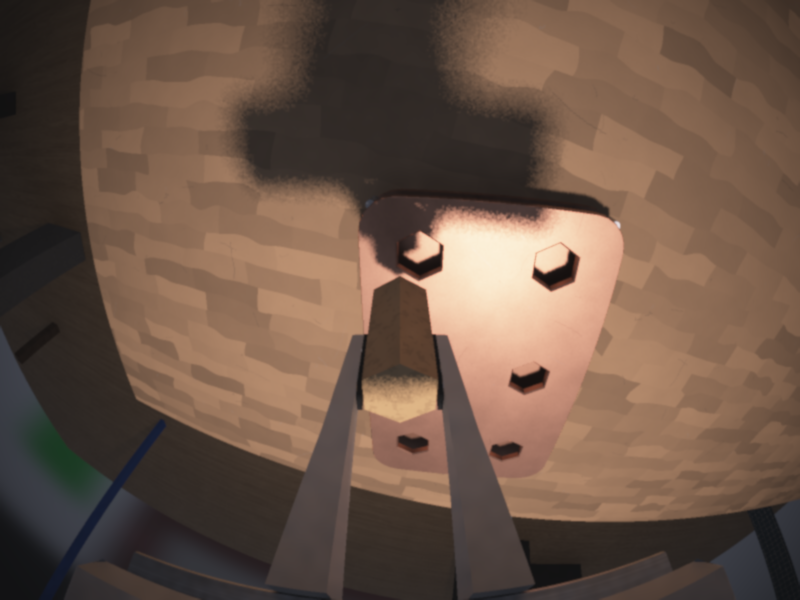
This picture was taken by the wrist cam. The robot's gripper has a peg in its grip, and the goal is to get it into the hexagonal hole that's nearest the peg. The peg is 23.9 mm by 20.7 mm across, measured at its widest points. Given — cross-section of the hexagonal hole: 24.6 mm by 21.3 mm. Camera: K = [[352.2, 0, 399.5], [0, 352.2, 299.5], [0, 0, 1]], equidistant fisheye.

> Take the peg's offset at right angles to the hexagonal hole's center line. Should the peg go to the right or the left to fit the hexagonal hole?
It should go to the right.
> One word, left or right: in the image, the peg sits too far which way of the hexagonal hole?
left
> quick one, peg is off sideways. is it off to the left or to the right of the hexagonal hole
to the left
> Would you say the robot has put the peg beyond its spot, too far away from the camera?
Yes
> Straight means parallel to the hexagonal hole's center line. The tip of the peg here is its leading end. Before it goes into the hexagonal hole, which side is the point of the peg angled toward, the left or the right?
It's angled toward the left.
